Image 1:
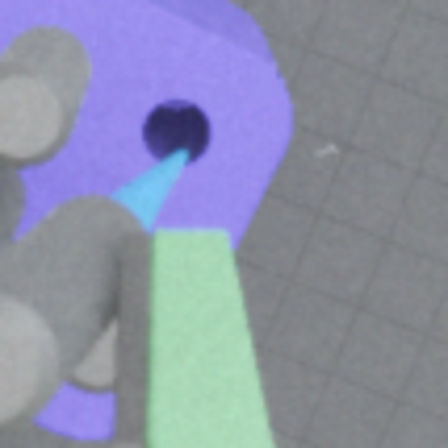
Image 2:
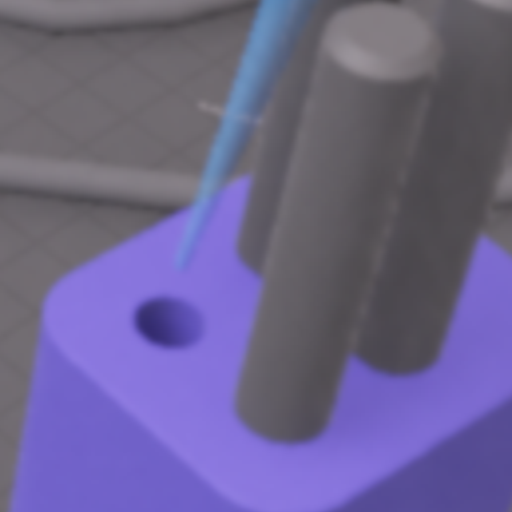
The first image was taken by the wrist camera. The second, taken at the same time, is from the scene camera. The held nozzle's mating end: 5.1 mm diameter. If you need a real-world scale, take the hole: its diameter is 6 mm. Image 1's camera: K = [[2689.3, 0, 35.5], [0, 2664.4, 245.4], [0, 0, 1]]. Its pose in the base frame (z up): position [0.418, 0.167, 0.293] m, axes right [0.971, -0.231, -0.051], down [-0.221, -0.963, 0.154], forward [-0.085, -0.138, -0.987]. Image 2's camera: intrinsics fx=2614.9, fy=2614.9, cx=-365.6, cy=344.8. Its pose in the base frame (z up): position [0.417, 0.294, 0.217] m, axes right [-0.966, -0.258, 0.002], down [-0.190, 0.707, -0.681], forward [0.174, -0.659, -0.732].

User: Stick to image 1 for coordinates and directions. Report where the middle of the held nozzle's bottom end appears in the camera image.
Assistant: [181, 156]

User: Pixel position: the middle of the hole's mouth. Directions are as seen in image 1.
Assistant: [177, 132]

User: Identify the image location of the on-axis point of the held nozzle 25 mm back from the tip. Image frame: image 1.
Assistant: [142, 198]

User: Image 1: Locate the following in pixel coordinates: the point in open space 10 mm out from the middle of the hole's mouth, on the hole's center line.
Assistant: [177, 146]

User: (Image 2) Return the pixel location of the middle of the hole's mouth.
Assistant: [169, 322]

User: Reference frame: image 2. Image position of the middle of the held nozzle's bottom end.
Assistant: [180, 266]

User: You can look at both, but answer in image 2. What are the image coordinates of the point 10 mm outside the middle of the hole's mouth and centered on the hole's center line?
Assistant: [188, 234]

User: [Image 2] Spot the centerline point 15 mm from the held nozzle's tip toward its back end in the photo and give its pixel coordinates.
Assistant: [234, 135]

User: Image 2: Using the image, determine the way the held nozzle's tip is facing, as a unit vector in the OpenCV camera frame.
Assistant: [-0.11, 0.64, 0.76]

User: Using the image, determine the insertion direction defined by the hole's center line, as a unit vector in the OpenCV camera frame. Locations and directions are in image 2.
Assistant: [0.00, 0.68, 0.73]

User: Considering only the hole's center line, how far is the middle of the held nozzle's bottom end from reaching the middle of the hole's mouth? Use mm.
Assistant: 5 mm

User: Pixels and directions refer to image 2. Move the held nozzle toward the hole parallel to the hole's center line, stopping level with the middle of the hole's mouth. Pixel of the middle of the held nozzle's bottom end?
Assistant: [171, 309]

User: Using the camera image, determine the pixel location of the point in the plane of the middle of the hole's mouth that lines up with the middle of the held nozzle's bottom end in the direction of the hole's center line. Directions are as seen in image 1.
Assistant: [181, 149]

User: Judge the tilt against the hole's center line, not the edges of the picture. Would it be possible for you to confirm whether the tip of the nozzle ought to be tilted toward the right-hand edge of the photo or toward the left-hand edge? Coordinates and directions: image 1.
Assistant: It ought to be tilted toward the left-hand edge.

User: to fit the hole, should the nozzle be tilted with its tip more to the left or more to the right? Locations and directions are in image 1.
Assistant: left

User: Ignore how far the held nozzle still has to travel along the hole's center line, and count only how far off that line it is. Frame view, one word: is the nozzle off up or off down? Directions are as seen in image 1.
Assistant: down

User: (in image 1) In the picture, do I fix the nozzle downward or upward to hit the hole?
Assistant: Fix it upward in the picture.

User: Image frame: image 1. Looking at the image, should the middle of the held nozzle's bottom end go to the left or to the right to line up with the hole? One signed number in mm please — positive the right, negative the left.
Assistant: 0
